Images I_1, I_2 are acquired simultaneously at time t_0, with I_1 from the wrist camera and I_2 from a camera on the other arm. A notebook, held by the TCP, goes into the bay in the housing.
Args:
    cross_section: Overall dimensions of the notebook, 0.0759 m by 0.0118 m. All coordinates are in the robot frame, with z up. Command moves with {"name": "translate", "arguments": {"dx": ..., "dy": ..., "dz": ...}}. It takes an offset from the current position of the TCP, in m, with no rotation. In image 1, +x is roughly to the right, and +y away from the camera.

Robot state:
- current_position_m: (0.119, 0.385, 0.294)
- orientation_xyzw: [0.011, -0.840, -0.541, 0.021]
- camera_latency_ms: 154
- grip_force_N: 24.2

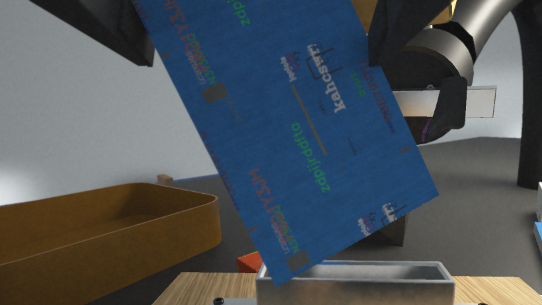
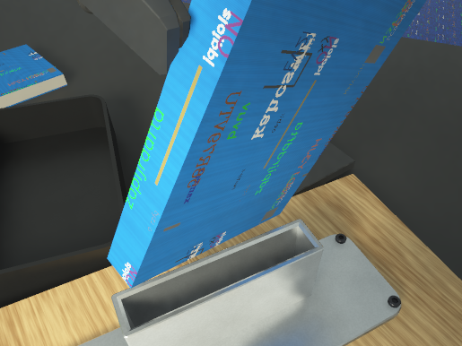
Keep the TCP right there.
{"name": "translate", "arguments": {"dx": 0.000, "dy": 0.000, "dz": 0.000}}
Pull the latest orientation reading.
[0.011, -0.840, -0.541, 0.021]
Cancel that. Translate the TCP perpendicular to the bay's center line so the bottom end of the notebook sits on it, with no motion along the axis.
{"name": "translate", "arguments": {"dx": -0.002, "dy": 0.006, "dz": 0.000}}
